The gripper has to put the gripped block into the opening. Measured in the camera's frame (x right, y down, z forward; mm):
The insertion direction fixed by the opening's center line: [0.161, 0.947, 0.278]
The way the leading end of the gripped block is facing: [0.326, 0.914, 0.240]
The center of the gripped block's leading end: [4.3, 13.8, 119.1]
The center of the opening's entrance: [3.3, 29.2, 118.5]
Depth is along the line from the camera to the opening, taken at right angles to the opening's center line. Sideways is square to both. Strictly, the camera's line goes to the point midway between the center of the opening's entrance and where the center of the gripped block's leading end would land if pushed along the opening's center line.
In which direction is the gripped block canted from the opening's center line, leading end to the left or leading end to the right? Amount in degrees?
10° right
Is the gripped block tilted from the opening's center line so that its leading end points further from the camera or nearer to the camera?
nearer
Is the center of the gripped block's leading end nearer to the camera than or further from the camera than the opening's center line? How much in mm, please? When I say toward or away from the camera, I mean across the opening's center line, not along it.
4.7 mm further
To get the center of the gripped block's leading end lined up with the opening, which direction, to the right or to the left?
left
